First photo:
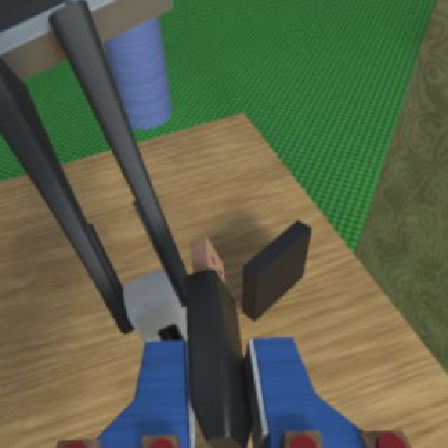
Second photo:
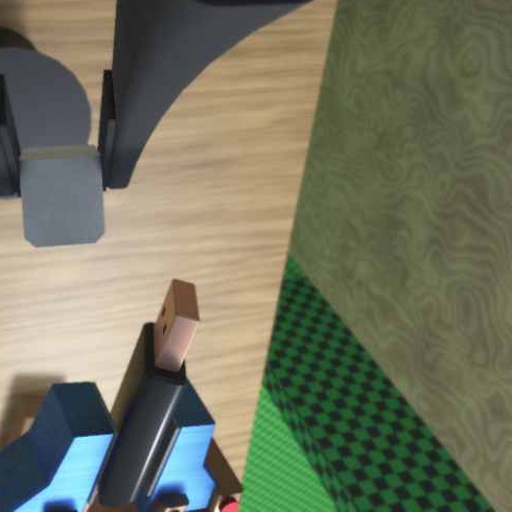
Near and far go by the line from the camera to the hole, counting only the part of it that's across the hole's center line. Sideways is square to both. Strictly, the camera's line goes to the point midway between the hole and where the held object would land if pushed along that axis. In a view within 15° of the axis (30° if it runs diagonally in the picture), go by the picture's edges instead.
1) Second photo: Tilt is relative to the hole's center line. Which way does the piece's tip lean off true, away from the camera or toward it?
Toward
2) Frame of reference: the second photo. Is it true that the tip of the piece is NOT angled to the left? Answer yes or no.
yes
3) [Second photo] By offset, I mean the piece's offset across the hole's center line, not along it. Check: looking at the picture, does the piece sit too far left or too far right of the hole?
Too far right
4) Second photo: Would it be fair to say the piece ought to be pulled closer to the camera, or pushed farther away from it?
pushed
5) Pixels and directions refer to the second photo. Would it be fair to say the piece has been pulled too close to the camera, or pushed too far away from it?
pulled
